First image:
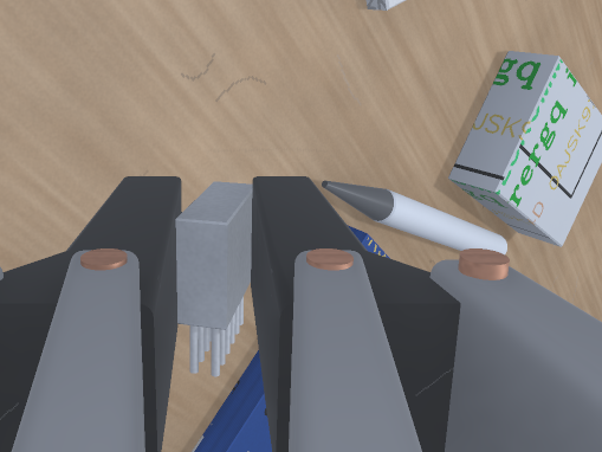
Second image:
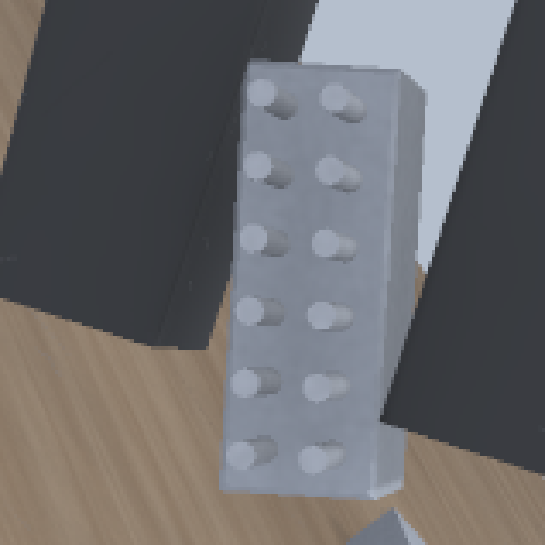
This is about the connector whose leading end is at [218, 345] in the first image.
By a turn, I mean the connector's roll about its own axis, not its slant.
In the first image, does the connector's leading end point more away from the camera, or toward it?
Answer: Away
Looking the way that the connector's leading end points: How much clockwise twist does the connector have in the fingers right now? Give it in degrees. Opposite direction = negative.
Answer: 14
